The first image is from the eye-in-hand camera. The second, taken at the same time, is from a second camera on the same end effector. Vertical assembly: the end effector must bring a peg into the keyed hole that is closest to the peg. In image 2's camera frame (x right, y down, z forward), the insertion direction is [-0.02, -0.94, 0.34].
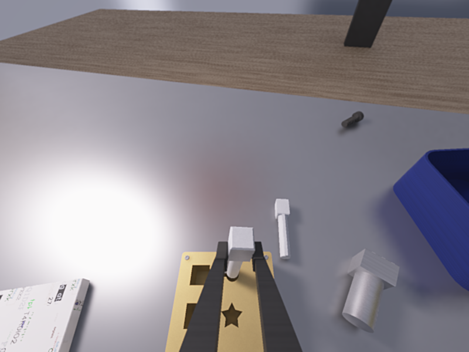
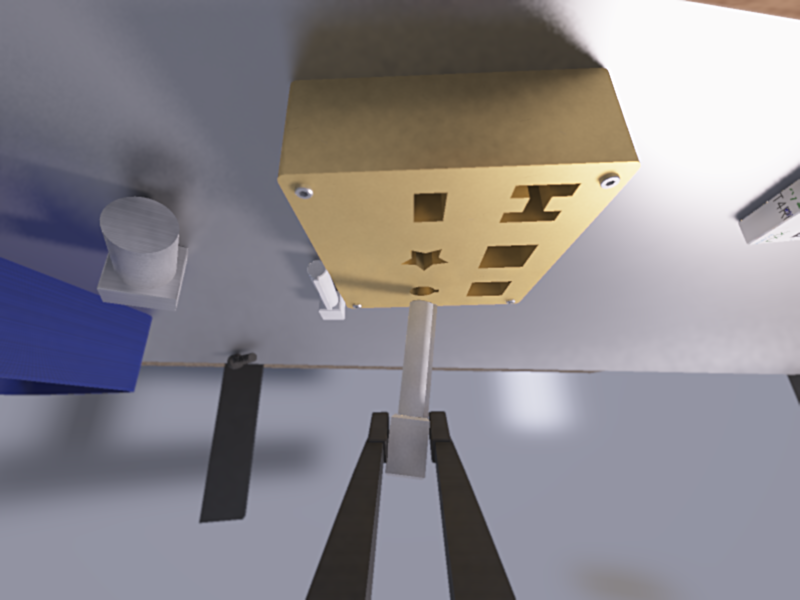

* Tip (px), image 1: (232, 271)
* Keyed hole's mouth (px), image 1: (232, 274)
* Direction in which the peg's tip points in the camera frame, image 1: [-0.10, 0.67, 0.74]
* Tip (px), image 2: (421, 303)
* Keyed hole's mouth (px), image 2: (422, 291)
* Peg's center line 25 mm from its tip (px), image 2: (416, 357)
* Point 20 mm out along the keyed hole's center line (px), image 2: (424, 333)
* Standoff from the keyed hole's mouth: 5.2 mm
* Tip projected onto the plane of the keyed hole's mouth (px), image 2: (421, 292)
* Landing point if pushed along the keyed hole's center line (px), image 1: (232, 273)

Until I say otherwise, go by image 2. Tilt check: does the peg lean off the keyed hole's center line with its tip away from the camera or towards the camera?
Towards

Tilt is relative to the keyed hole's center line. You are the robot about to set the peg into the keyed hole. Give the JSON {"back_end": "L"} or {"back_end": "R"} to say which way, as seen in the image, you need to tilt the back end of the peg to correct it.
{"back_end": "R"}

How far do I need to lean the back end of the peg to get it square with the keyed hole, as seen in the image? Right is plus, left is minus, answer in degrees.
8°

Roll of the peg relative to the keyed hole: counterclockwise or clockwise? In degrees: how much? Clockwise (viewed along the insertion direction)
0°

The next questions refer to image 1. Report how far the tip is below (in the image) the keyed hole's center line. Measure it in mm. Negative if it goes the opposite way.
-1.3
